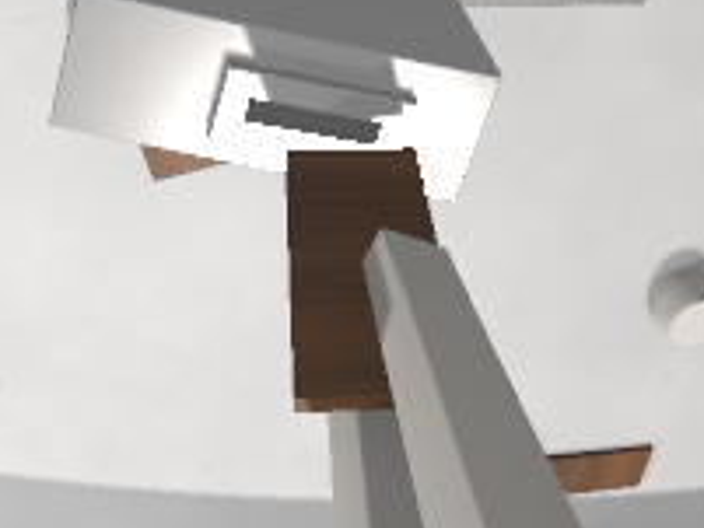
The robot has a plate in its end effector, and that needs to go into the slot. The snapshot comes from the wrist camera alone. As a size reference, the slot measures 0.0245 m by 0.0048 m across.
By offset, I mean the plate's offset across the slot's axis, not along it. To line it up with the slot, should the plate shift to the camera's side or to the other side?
the camera's side
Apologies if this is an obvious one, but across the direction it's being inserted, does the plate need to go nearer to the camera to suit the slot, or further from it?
nearer
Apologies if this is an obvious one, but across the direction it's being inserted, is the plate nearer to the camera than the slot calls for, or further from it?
further
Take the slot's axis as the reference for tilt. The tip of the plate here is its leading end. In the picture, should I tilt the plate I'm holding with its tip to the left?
Yes
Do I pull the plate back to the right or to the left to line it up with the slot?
left
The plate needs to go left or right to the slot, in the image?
Left
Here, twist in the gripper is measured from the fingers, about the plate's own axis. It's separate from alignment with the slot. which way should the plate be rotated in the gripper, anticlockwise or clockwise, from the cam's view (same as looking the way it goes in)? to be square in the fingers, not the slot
clockwise
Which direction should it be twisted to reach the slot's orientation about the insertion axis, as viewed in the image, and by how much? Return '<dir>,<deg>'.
clockwise,16
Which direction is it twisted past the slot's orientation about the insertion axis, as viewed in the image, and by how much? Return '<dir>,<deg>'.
counterclockwise,16
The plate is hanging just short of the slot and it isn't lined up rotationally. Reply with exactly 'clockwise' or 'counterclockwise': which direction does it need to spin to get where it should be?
clockwise
